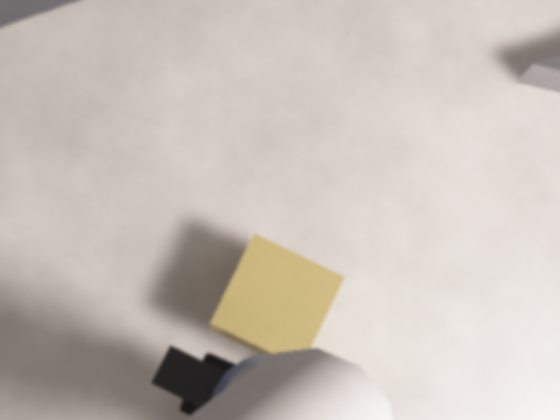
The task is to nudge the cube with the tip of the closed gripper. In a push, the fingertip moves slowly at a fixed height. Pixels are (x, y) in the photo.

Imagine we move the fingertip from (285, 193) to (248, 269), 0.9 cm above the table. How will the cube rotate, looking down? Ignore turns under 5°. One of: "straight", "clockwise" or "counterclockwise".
counterclockwise

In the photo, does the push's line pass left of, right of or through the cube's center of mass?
Left of it

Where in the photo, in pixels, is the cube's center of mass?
(274, 304)

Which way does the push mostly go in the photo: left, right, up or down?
down
